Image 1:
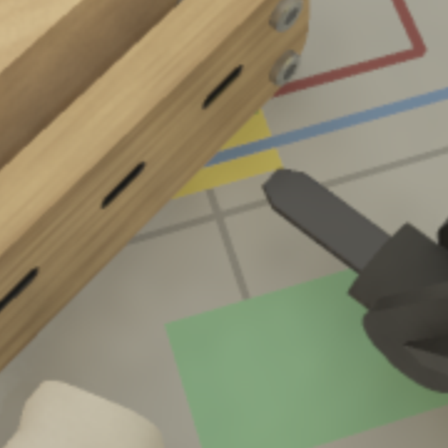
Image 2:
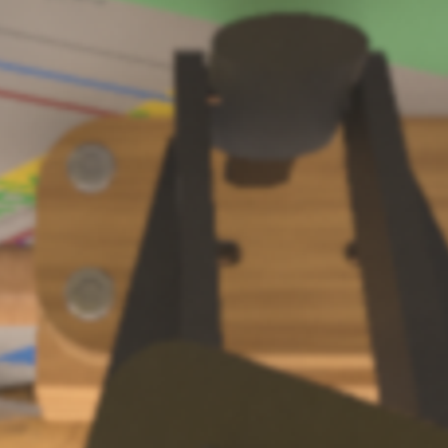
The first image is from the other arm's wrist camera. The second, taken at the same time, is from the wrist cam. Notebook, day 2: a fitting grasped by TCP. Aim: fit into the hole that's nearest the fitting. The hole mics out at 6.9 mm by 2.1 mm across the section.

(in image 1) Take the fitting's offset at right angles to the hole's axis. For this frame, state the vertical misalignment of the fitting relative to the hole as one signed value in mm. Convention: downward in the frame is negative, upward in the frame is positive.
-5 mm
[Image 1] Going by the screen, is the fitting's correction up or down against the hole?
The correction is up on the screen.
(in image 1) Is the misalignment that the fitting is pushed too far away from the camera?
Yes
